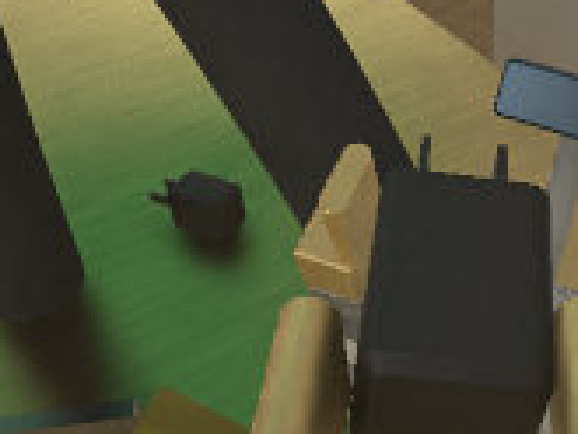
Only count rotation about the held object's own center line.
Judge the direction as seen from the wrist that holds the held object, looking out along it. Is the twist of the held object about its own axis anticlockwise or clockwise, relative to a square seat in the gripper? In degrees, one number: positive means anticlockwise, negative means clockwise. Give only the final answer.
-9

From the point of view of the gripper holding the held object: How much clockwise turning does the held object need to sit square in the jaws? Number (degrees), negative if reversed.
-9
